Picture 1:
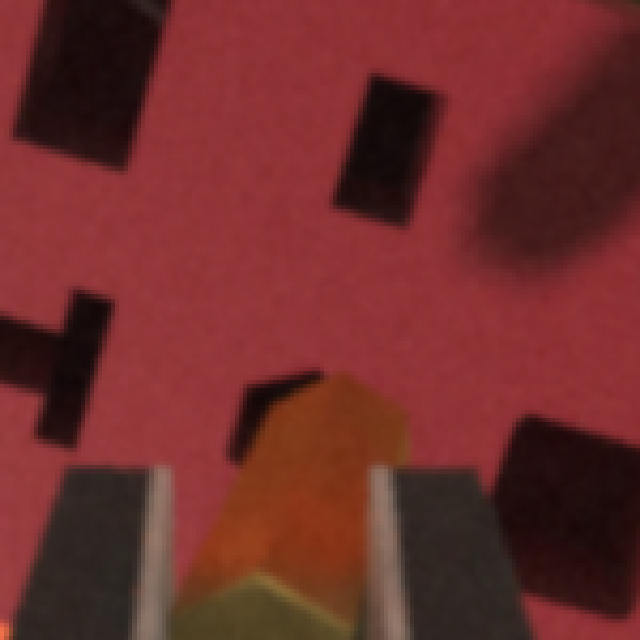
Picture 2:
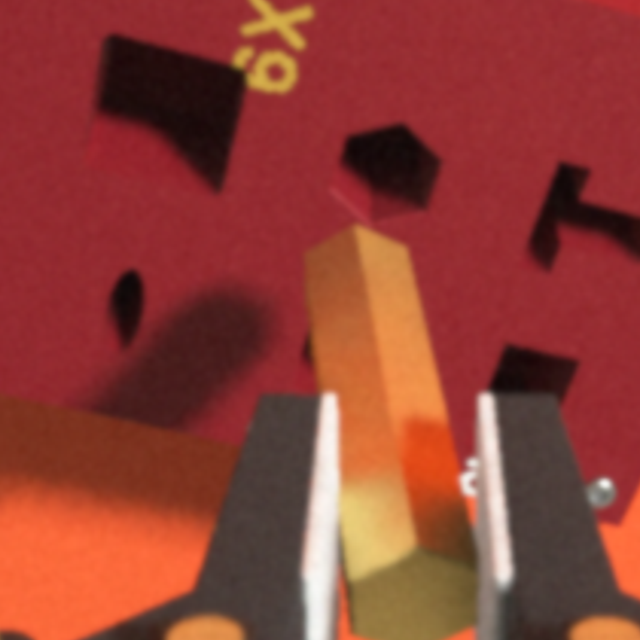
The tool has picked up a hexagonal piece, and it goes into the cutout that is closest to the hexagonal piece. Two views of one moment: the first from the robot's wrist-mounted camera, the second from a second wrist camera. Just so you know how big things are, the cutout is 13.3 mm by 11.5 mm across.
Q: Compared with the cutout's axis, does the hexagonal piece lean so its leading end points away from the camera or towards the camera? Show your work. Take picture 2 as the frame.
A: If it were straight, the hexagonal piece would be seen about 30° from end-on
It's seen about 32° from end-on
Its tail end leans 32 - 30 = 2° away from the camera, so its leading end points towards the camera
Answer: towards
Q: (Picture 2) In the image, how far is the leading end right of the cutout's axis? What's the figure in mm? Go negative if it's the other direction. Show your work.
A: Leading end at (355, 274), cutout at (386, 175)
Gap along the axis ≈ 16.1 mm
Pushed straight in, it lands at (354, 206)
Its miss has a component of 32.0 px left
Scale that way ≈ 8.43 px/mm
Offset = 32.0 / 8.43 = 3.8 mm
Answer: -3.8
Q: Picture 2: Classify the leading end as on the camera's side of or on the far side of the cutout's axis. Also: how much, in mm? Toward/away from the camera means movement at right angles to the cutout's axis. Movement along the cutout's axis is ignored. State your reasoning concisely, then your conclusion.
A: Picture 2: leading end at (355, 274), cutout at (386, 175)
Picture 1: leading end at (340, 446), cutout at (299, 437)
Let g be the gap along the axis, d the offset away from picture 2's camera, and s the offset to the right in picture 2
s ≈ -3.8 mm
In picture 2 it looks 10.6 mm out along the axis: 0.44 g + 0.9 d + 0.02 s = 10.6
In picture 1 it looks 0.5 mm out along the axis: 0.28 g - 0.96 d + 0.08 s = 0.5
Solving: g = 16.3 mm, d = 3.9 mm
Answer: far side, 3.9 mm
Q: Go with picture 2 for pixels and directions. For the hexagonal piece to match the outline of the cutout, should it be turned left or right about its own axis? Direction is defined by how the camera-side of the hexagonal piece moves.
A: right
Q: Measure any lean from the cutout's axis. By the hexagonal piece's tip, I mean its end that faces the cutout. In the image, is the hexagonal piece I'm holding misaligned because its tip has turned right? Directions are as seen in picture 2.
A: No
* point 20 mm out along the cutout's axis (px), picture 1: (293, 507)
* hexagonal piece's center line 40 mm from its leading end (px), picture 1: (283, 606)
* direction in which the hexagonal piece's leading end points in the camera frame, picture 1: [0.13, -0.34, 0.93]
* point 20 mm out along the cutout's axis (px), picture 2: (390, 259)
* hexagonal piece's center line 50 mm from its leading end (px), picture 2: (411, 581)
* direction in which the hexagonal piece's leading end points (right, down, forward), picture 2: [-0.12, -0.65, 0.75]
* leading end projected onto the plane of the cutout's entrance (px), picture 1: (341, 395)
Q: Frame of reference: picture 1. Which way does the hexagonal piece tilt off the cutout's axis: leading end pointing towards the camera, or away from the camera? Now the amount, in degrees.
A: away, 1°
